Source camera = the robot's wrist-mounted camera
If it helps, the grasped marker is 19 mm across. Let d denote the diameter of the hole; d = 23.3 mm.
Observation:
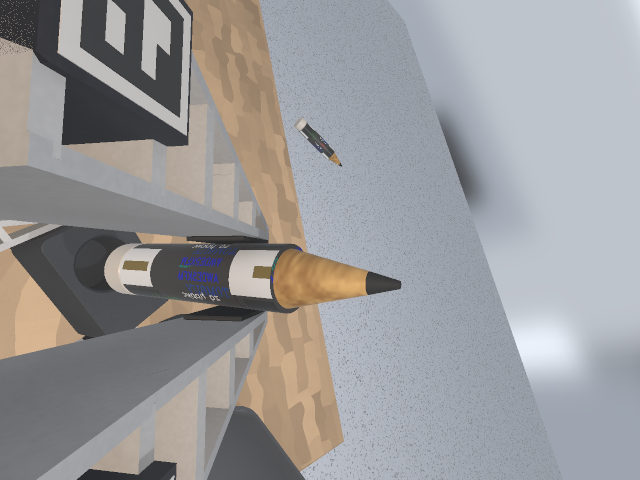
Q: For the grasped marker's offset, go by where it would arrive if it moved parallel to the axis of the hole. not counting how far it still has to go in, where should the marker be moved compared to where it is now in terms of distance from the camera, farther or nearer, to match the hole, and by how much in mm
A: farther, 4.8 mm

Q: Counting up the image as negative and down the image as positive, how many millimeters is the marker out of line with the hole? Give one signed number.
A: +1.9 mm

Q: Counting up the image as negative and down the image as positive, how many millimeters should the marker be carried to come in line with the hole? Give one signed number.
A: -1.9 mm

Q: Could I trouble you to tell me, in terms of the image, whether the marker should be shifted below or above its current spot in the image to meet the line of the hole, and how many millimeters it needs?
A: Above, 1.9 mm
